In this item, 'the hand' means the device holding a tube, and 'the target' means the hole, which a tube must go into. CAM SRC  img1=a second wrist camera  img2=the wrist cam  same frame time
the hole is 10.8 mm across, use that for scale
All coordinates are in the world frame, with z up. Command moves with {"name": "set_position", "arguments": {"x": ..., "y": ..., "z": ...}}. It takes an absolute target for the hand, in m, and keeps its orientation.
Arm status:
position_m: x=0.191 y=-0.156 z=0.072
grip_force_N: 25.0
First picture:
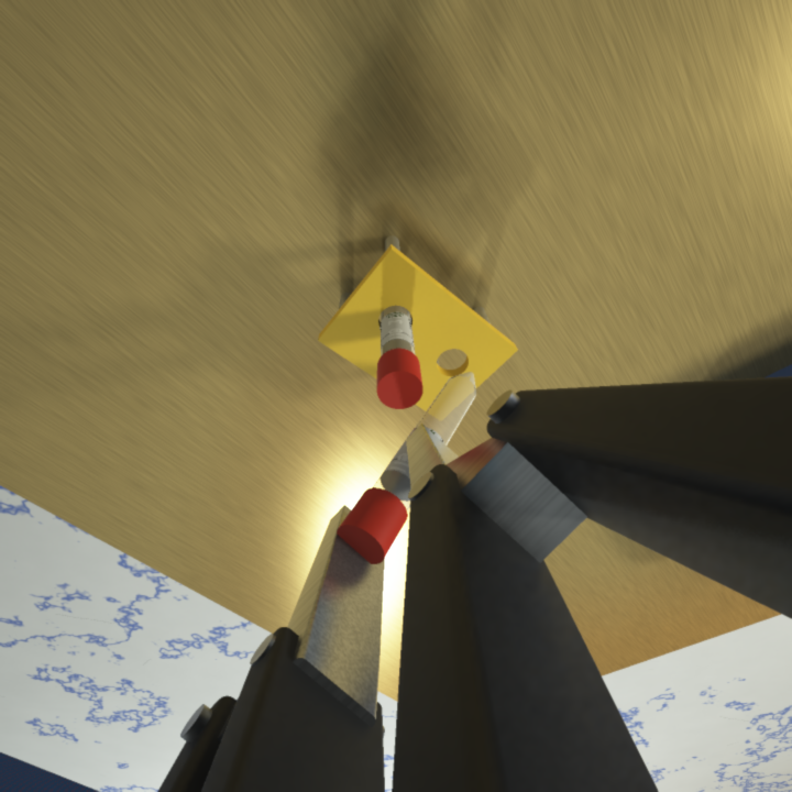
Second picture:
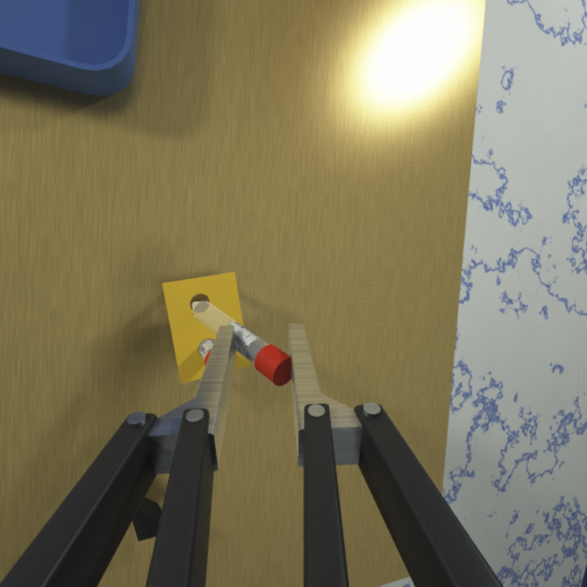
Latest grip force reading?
25.0 N

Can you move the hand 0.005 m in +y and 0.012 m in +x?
{"name": "set_position", "arguments": {"x": 0.203, "y": -0.151, "z": 0.072}}
